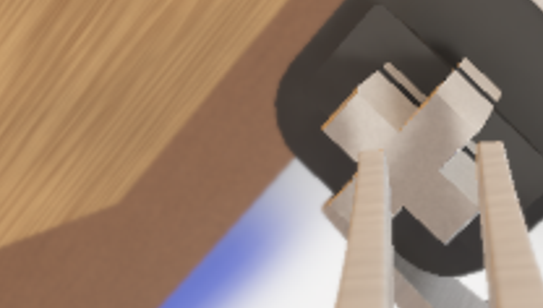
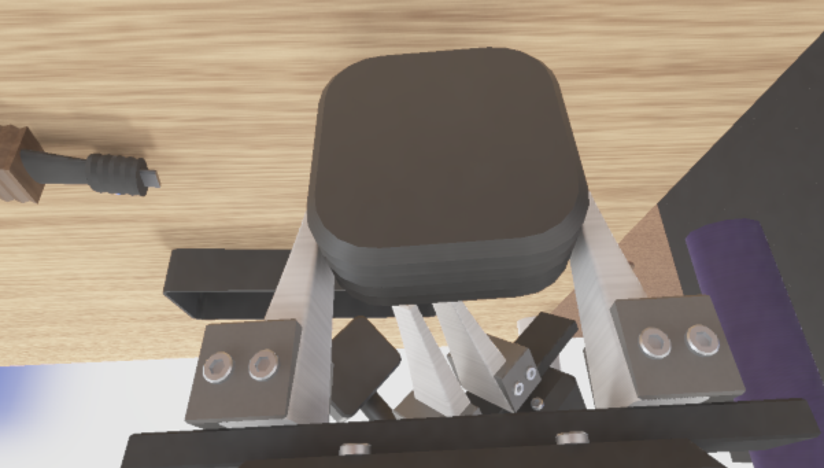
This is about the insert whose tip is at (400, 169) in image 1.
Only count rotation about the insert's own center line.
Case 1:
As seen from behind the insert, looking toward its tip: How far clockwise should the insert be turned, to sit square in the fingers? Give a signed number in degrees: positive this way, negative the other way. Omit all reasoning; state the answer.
+1
